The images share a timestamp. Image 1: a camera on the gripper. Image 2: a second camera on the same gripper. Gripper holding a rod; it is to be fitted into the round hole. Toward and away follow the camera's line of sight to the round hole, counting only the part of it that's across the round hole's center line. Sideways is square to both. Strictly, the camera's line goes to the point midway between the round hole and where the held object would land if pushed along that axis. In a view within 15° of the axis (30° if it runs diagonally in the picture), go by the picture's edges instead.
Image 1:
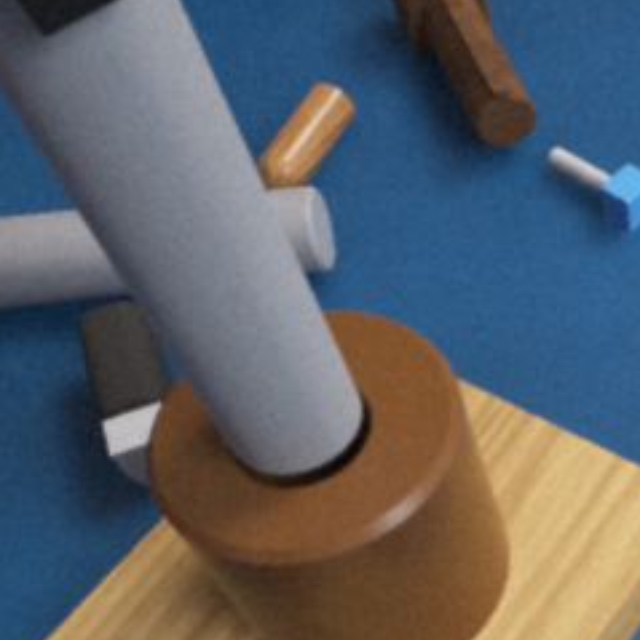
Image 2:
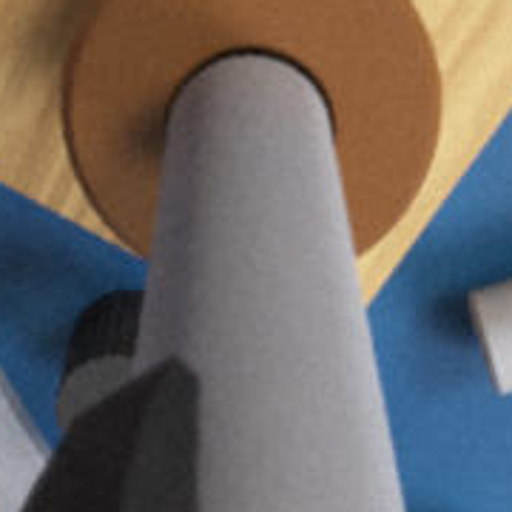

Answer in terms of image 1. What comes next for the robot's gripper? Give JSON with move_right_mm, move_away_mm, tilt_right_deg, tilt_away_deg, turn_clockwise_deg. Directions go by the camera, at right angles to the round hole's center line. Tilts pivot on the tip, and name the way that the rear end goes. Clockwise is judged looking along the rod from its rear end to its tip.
{"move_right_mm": 0.0, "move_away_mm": -0.2, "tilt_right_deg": 0, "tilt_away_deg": 0, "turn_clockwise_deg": 0}
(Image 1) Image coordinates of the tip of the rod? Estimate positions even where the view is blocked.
[296, 422]
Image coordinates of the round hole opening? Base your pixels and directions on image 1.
[300, 429]
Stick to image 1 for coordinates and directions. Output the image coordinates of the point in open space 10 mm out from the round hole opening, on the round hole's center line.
[280, 392]
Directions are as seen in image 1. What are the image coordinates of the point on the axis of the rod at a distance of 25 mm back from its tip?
[242, 323]
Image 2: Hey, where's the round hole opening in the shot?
[249, 132]
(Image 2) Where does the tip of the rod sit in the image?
[248, 134]
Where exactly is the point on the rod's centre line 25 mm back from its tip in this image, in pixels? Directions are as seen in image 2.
[250, 204]
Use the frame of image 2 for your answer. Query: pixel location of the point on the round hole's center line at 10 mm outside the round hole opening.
[250, 157]
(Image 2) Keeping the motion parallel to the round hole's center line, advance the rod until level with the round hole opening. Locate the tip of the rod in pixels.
[248, 130]
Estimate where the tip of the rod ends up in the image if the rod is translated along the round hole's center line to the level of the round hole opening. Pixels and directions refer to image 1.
[299, 428]
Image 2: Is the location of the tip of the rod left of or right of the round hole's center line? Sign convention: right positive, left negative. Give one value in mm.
-0.1
